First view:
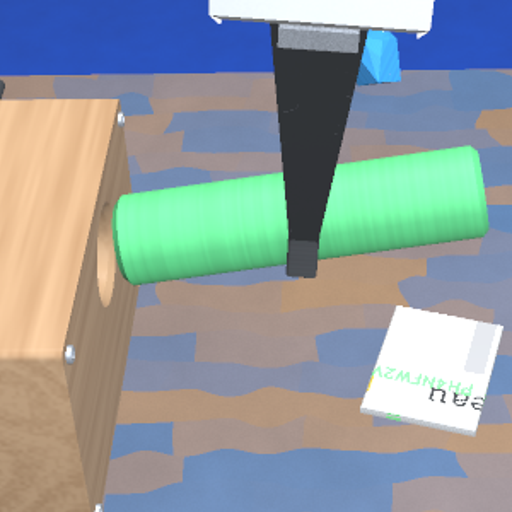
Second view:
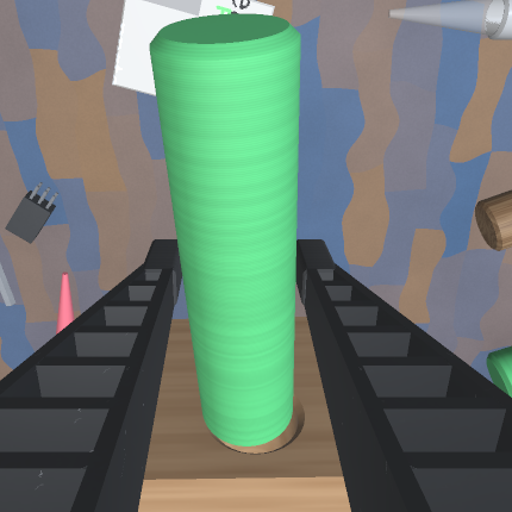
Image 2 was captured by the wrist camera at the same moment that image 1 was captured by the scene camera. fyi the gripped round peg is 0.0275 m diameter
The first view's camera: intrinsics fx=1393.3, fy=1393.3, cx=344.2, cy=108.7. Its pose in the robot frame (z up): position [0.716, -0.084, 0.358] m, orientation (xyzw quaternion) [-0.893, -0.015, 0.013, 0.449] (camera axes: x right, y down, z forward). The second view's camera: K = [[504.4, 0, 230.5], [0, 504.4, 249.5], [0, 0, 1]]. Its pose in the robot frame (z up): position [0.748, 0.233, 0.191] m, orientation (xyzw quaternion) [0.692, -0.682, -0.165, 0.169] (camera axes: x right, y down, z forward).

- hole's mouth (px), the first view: (106, 254)
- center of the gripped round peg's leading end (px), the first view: (122, 240)
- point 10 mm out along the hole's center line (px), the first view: (139, 254)
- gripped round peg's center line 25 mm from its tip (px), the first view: (203, 229)
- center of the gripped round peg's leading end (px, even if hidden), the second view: (247, 409)
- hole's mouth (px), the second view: (254, 413)
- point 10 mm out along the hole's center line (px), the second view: (254, 389)
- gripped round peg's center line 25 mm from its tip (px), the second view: (244, 353)
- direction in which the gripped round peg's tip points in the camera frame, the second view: [0.06, 0.81, 0.58]
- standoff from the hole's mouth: 4.9 mm
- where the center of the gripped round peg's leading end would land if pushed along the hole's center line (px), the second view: (247, 421)
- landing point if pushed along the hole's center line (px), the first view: (106, 241)
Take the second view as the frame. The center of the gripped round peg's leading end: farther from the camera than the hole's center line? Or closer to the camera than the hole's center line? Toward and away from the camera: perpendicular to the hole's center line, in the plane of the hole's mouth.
closer
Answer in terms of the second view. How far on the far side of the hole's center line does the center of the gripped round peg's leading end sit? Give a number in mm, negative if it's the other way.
-3.5
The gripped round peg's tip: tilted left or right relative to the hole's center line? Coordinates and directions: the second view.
right
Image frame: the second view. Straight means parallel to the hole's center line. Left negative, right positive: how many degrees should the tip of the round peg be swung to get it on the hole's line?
-1.9°
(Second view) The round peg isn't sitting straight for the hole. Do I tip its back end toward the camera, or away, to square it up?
Away
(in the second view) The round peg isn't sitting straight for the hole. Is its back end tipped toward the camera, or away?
Toward
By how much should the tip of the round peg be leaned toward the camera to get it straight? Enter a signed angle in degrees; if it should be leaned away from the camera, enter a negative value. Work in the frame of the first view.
3.9°
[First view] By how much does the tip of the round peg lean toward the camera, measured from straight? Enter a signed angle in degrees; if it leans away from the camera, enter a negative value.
-3.9°
